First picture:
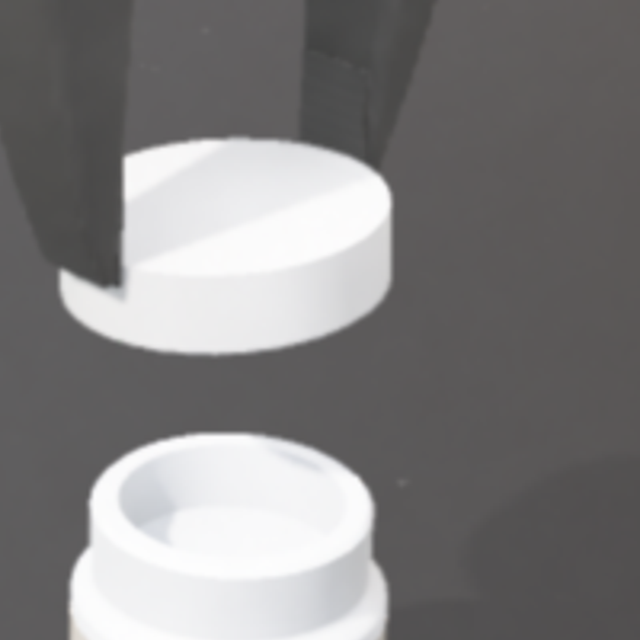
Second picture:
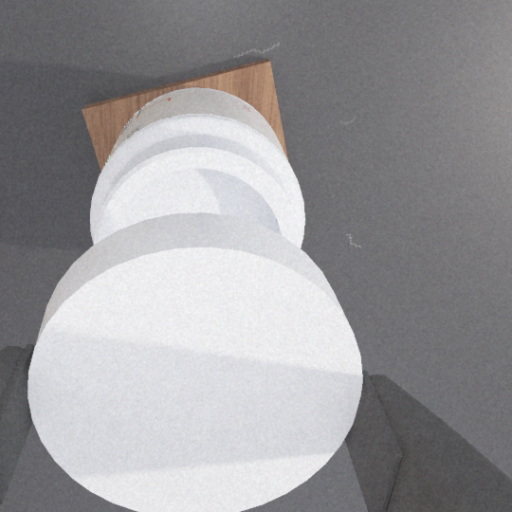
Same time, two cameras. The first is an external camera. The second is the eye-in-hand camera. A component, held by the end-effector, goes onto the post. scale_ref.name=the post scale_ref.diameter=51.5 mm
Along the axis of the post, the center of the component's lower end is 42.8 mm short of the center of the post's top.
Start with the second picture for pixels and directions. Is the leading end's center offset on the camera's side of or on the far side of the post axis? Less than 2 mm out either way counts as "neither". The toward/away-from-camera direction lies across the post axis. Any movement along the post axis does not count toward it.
far side
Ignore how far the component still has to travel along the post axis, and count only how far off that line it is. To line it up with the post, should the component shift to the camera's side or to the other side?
the camera's side
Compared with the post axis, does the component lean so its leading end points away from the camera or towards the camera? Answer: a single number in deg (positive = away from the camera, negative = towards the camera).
-3
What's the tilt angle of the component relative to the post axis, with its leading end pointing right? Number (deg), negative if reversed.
-3
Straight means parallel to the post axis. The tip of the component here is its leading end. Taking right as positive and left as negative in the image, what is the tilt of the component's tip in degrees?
-3°
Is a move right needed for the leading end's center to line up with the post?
yes
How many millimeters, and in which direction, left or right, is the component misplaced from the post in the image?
0.7 mm, left
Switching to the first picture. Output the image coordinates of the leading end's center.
(225, 279)
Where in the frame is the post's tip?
(232, 498)
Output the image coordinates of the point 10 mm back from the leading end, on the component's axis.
(222, 227)
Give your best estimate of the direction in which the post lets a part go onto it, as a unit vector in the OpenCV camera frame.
[0.00, 0.89, 0.45]
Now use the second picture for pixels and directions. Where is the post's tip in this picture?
(197, 252)
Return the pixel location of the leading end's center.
(193, 353)
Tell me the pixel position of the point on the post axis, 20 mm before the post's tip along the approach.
(197, 286)
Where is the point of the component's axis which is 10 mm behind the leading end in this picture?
(195, 384)
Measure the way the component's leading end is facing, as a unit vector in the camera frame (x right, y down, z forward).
[-0.05, -0.51, 0.86]
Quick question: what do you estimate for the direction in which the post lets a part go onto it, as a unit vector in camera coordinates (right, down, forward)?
[0.00, -0.47, 0.89]
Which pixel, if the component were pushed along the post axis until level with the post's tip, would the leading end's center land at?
(194, 266)
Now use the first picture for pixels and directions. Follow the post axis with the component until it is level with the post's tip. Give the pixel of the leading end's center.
(218, 490)
